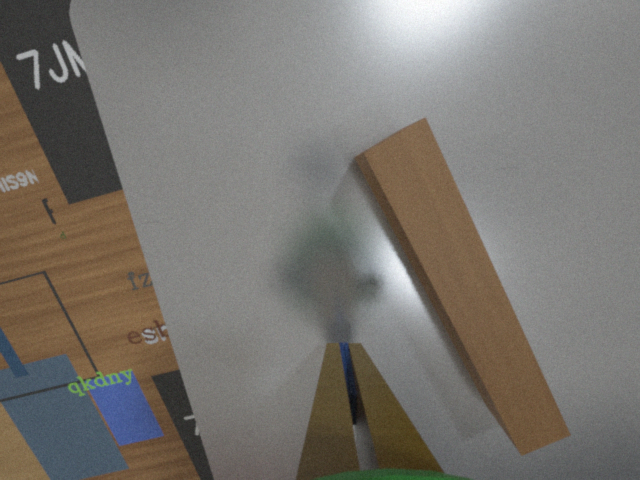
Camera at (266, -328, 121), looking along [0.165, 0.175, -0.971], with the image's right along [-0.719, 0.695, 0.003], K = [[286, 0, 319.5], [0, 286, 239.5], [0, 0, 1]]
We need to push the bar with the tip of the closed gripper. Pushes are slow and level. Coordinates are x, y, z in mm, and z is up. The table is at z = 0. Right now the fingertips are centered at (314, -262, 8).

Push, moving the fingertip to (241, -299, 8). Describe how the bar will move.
It slides, and turns clockwise by about 20° (seen from above).
